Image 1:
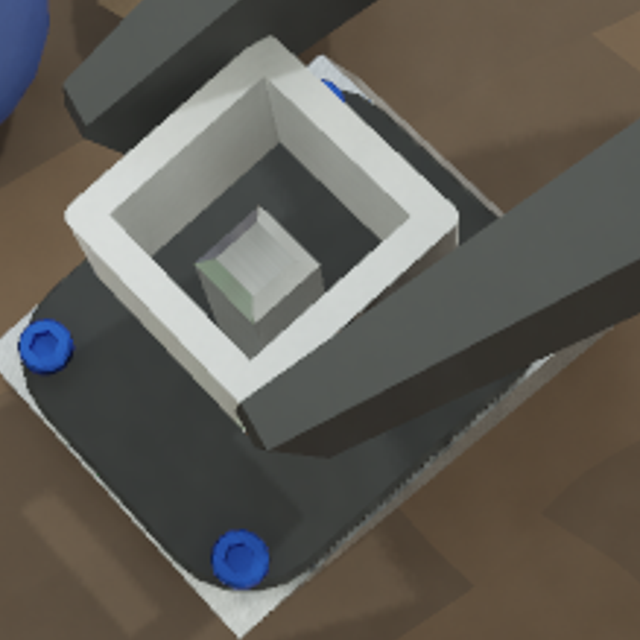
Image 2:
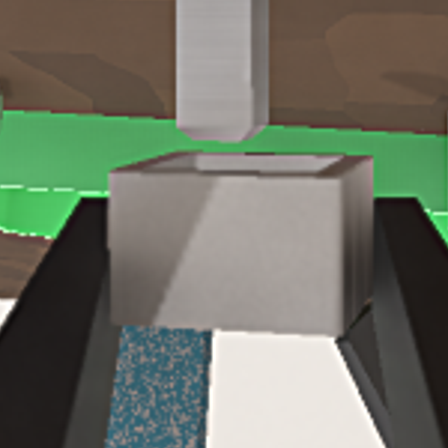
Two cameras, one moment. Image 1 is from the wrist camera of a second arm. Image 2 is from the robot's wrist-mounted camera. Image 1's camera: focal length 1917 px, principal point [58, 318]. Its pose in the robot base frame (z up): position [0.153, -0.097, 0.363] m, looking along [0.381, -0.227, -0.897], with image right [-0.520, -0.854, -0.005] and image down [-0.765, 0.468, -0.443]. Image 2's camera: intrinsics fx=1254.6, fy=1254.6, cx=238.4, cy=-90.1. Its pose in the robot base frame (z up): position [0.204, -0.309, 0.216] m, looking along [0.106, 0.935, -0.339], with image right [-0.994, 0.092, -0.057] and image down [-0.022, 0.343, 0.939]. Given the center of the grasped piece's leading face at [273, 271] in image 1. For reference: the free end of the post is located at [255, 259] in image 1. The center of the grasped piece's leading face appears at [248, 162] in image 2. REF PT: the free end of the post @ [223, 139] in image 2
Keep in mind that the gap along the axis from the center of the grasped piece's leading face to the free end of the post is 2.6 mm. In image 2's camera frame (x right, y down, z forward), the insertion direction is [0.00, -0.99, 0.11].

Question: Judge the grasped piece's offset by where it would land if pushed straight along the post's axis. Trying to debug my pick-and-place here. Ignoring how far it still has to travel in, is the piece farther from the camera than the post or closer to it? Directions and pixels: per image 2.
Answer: Closer
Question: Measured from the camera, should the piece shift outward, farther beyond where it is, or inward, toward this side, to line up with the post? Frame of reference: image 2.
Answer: Outward
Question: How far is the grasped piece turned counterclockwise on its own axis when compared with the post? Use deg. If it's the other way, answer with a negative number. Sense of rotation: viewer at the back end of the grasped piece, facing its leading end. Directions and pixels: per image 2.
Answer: 0.0
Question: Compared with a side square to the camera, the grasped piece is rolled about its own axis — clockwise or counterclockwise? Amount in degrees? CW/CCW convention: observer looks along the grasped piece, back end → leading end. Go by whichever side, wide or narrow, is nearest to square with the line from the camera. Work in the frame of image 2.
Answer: Counterclockwise, 13.6 deg
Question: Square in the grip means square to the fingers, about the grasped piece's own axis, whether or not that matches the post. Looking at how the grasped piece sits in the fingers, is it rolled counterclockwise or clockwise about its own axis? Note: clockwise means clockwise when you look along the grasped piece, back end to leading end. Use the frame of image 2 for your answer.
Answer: Counterclockwise
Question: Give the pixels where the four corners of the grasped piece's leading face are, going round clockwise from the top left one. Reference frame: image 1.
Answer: [90, 269], [281, 99], [463, 274], [264, 453]
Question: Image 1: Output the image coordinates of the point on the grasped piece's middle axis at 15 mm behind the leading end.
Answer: [259, 220]
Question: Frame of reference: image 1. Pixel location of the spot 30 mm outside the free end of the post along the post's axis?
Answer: [223, 147]
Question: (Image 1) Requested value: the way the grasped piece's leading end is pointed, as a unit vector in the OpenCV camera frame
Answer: [0.19, 0.29, 0.94]
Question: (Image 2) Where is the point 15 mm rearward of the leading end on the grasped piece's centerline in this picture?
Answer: [248, 293]
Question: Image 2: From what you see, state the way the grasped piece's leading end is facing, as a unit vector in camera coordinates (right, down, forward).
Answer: [0.00, -0.99, 0.11]
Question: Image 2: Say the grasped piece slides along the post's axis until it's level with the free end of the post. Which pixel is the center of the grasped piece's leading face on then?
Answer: [248, 139]
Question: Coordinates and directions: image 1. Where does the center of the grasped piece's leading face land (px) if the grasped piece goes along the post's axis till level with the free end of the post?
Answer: [275, 279]
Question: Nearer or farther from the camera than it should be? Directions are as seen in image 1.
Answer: nearer
